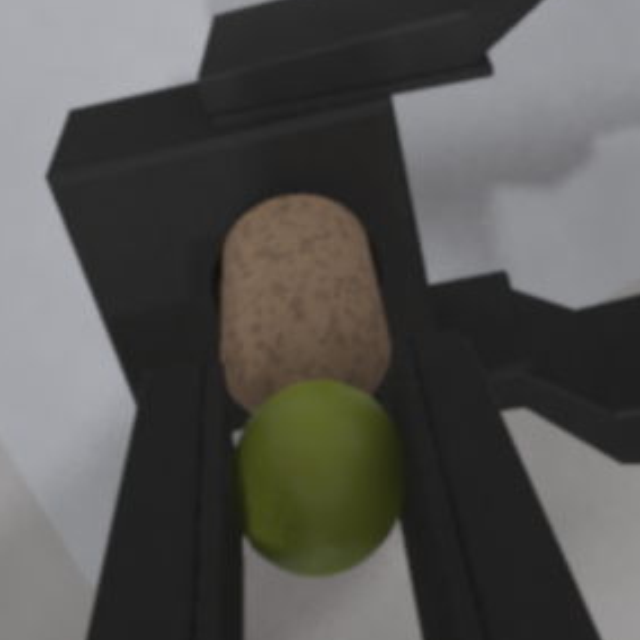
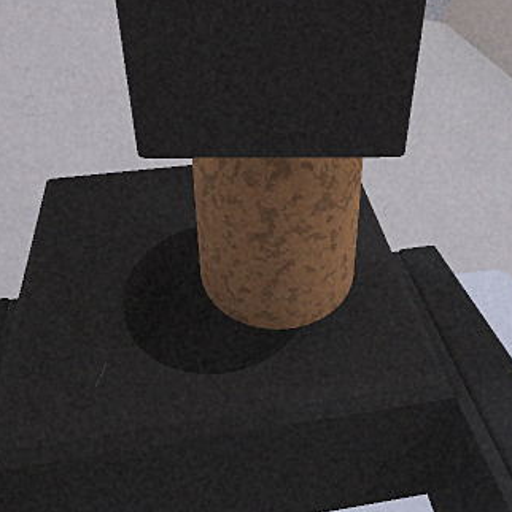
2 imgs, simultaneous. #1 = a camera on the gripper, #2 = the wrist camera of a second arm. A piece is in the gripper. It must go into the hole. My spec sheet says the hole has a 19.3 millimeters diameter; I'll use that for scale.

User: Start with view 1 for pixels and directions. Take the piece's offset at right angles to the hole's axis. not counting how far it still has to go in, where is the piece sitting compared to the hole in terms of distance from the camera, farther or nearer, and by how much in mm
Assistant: nearer, 6.2 mm
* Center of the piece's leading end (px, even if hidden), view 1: (296, 253)
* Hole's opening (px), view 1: (297, 282)
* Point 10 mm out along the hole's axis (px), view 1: (304, 344)
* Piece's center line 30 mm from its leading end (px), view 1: (320, 490)
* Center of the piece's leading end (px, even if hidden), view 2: (277, 267)
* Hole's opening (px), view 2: (217, 289)
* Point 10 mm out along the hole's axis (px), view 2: (213, 215)
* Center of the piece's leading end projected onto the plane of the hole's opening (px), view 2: (277, 288)
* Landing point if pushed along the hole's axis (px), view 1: (294, 236)
